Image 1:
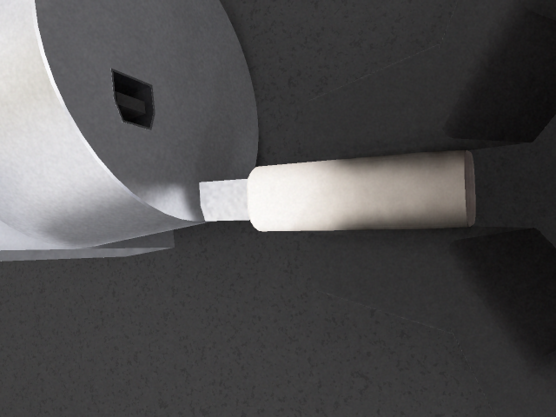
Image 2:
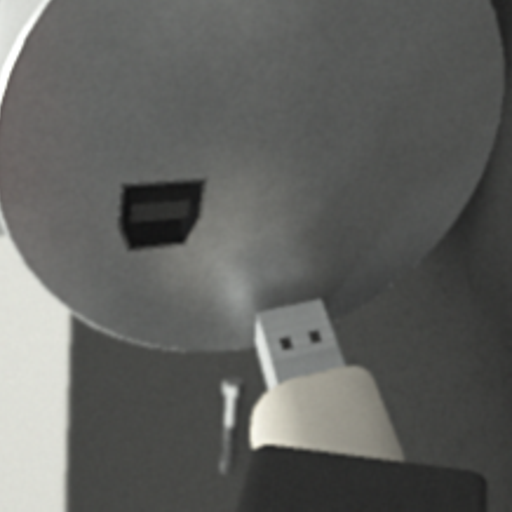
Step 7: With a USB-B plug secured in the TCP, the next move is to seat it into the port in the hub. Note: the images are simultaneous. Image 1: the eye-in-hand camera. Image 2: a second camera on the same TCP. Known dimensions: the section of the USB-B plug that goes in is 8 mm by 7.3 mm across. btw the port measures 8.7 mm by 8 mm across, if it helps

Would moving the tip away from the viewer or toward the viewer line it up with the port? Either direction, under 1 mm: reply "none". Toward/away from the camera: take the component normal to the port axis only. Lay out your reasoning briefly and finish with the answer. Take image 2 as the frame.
Image 2: tip at (287,326), port at (161,215)
Image 1: tip at (212,201), port at (134,101)
Let g be the gap along the axis, d the offset away from image 2's camera, and s the offset to the right in image 2
s ≈ 9.2 mm
In image 2 it looks 18.2 mm out along the axis: 0.54 g + 0.84 d - 0.06 s = 18.2
In image 1 it looks 5.5 mm out along the axis: 0.78 g - 0.07 d + 0.63 s = 5.5
Solving: g = 1.5 mm, d = 21.3 mm
Final answer: Toward
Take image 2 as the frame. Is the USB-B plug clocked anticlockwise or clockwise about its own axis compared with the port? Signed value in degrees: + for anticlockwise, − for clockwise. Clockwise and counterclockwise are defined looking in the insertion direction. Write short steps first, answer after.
Across its tip, its midline runs from (255,333) to (317,319)
Matched to the port, that would run from (255,330) to (317,321)
So it's rolled about 6° anticlockwise
Final answer: 6
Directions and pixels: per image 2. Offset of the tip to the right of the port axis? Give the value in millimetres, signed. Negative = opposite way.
9.2
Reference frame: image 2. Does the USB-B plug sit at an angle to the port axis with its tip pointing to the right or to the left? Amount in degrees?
3 degrees right
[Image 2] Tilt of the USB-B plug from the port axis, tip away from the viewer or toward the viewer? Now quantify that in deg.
8 degrees toward
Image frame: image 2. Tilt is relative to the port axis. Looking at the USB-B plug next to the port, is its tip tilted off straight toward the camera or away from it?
Its tip is tilted off toward the camera.
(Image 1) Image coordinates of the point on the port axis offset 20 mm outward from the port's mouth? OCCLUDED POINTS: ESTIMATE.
(233,63)
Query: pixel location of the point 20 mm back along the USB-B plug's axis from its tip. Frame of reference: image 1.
(306,196)
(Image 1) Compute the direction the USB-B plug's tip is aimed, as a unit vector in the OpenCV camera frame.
[-0.88, 0.03, 0.47]
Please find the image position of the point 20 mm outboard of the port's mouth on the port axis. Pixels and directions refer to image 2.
(191,326)
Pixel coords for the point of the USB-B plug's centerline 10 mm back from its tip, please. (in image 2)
(307,391)
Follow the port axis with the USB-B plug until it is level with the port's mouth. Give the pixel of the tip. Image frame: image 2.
(283,317)
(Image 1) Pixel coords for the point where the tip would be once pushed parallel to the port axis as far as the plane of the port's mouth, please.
(205,203)
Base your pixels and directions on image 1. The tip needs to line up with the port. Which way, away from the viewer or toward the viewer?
Toward
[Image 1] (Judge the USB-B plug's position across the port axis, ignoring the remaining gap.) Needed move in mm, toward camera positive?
10.1 mm
